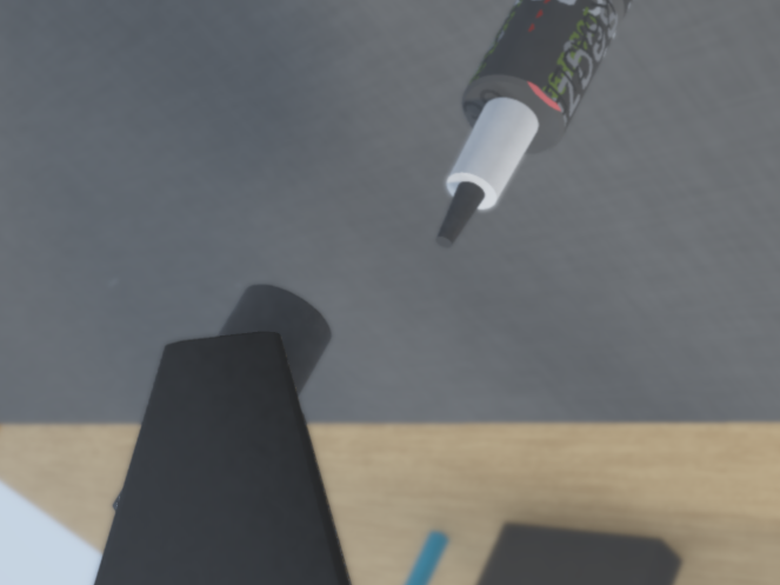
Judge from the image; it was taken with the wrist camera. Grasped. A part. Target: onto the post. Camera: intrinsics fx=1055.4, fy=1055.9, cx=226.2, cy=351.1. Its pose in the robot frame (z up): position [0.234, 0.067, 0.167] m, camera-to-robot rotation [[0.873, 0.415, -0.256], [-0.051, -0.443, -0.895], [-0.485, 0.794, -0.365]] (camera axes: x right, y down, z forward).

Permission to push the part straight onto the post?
Not yet. Shift the part 13 mm to the right and 3 mm nearer to the camera. Then push it straight on.

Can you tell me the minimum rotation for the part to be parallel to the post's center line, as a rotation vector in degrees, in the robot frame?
[0, 0, 0]

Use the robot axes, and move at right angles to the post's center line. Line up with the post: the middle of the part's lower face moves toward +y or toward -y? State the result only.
+y

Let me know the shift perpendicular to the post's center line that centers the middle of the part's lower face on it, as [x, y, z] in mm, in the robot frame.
[13.2, 1.0, 0.0]
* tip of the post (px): (443, 242)
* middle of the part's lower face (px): (288, 314)
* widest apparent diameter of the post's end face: 18 px
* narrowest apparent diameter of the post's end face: 10 px
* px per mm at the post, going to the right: 7.8
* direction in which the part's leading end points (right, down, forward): [0.49, -0.79, 0.37]
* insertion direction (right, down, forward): [0.49, -0.79, 0.37]
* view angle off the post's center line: 58°
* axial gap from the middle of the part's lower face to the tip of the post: 18 mm
